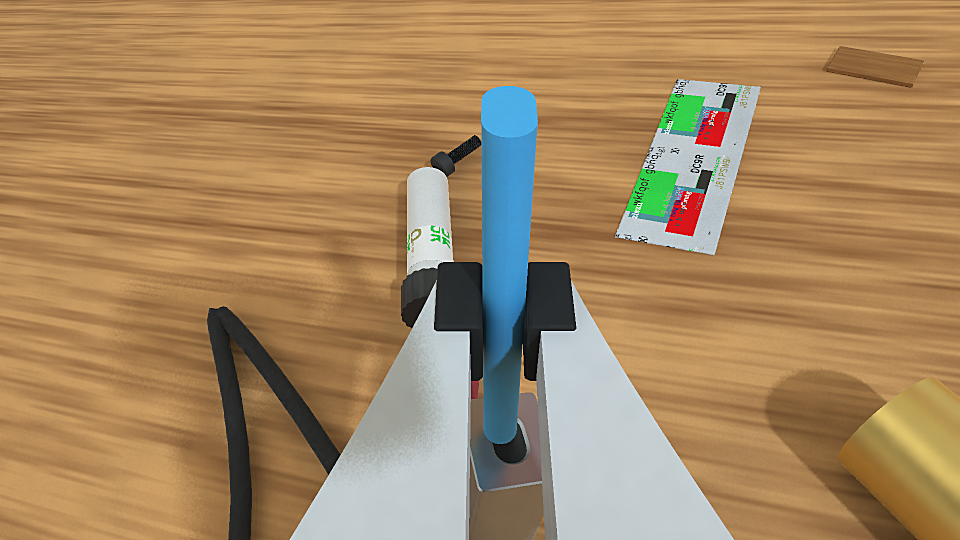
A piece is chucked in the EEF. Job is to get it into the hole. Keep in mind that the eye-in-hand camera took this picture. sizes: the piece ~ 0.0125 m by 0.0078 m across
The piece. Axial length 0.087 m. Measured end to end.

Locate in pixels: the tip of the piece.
(500, 420)
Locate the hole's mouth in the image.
(508, 438)
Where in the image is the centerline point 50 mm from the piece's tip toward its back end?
(504, 281)
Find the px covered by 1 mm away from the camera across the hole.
3.6
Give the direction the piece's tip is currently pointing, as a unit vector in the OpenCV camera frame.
[0.00, 0.66, 0.75]
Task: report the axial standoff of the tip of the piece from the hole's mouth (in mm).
7 mm
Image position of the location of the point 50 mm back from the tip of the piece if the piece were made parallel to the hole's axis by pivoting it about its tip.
(537, 275)
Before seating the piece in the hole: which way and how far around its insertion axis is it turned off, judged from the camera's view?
clockwise 13°
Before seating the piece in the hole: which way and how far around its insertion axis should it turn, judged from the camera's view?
counterclockwise 13°
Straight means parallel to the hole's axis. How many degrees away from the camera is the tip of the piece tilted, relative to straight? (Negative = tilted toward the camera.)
4°
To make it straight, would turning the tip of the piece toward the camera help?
Yes
